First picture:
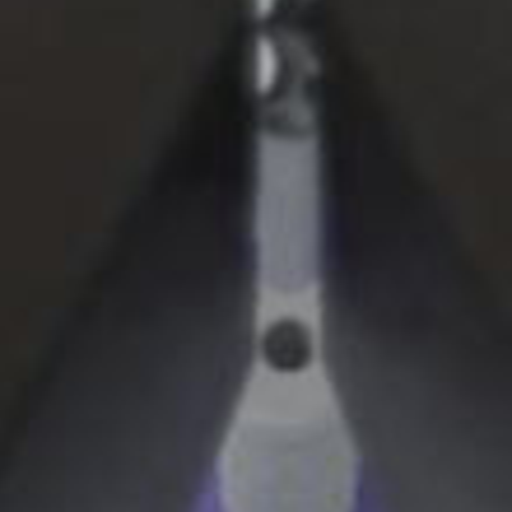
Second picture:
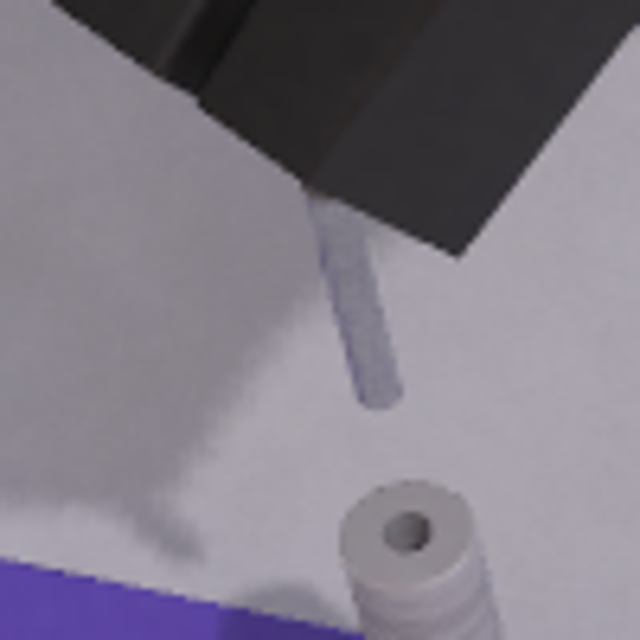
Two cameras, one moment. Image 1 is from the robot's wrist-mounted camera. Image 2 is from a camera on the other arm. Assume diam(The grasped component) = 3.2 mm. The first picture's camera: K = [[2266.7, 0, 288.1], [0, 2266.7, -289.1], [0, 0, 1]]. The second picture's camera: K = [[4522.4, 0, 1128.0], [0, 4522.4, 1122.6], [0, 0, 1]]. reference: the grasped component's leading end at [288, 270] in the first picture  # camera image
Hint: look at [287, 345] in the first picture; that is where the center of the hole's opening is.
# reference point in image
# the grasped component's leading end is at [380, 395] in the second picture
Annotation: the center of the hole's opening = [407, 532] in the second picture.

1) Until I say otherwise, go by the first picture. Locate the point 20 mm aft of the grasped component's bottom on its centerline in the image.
[288, 125]
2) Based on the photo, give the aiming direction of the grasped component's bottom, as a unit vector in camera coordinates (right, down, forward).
[0.00, 0.57, 0.82]
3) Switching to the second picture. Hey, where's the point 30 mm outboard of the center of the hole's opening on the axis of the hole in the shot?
[334, 254]
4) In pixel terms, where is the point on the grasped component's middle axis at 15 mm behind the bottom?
[343, 250]
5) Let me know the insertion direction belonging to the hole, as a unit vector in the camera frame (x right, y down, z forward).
[0.02, 0.49, 0.87]
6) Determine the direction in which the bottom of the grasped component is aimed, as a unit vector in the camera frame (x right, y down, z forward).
[0.02, 0.49, 0.87]
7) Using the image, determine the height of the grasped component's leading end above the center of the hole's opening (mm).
14.7
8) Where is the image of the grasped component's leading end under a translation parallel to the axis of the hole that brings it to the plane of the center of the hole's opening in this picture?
[413, 526]
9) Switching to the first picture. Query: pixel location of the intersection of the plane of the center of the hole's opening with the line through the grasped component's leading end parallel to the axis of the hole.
[288, 356]
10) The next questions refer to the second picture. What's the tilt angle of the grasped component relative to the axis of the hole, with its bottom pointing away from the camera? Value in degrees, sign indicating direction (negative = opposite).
0
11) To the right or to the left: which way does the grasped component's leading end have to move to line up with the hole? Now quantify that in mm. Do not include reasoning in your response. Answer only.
0.6 mm left
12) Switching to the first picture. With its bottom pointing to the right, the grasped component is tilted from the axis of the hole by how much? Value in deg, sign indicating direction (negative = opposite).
0
